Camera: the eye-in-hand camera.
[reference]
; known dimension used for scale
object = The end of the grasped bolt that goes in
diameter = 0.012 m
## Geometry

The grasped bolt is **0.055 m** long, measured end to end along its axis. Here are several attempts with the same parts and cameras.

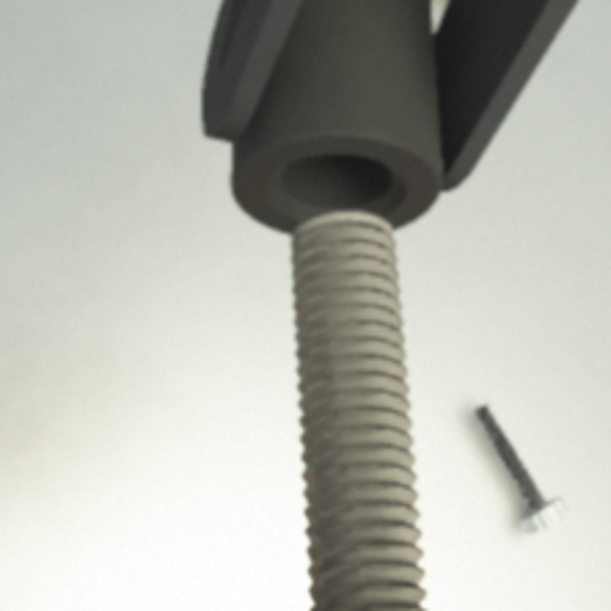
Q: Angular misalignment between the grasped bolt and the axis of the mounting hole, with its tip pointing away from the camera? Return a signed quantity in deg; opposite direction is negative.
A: 1
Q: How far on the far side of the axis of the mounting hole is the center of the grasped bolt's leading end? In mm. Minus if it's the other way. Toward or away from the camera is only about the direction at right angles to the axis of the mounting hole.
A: -2.6
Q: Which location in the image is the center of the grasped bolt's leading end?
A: (342, 236)

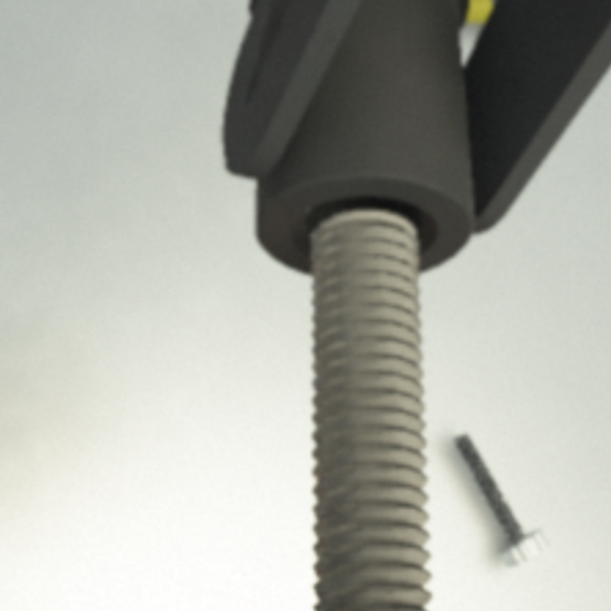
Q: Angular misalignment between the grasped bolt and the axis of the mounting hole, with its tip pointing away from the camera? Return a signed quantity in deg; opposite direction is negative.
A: 0
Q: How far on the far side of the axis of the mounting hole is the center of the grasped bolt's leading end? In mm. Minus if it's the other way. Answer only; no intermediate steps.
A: 0.0
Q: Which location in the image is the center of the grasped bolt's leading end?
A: (364, 235)

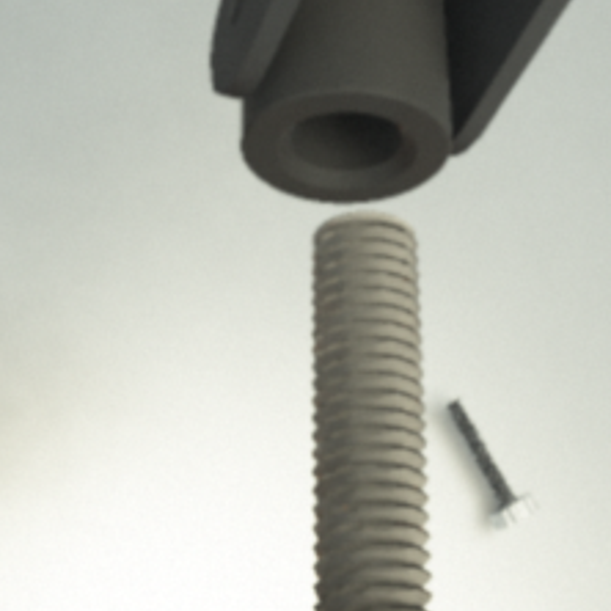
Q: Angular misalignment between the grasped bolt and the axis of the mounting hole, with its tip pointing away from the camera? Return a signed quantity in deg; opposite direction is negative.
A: 0
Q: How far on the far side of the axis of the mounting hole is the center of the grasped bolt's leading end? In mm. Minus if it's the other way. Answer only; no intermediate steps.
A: 0.0
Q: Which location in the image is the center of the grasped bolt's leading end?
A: (364, 235)

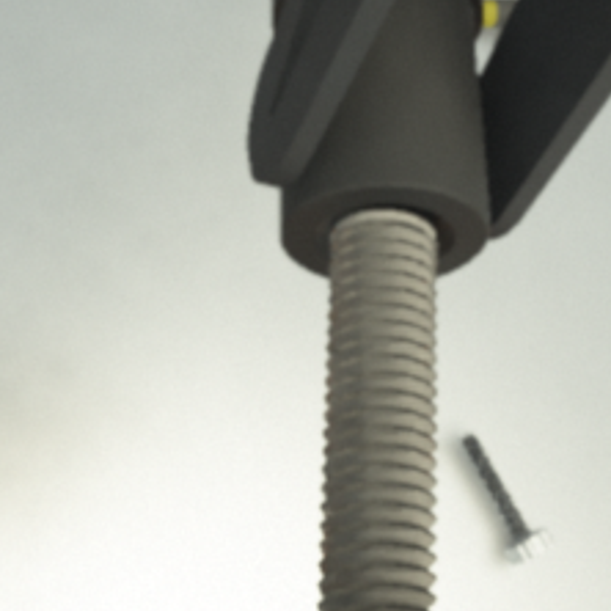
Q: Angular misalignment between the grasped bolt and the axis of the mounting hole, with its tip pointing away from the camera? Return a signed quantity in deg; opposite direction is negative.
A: 0
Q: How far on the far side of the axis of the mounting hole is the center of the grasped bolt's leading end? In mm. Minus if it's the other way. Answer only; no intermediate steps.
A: -5.6
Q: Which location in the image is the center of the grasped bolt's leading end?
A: (383, 235)

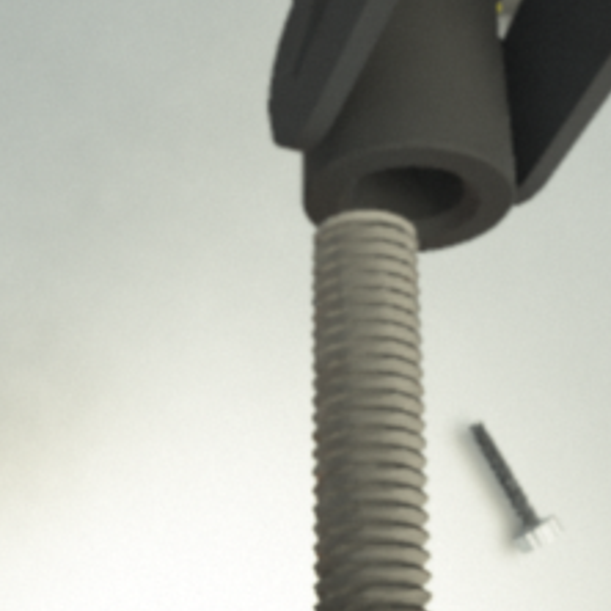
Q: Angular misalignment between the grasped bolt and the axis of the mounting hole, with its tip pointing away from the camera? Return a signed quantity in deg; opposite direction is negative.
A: 0
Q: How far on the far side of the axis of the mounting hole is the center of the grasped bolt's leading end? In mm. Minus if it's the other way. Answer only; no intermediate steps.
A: -2.1
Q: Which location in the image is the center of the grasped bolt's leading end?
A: (364, 235)
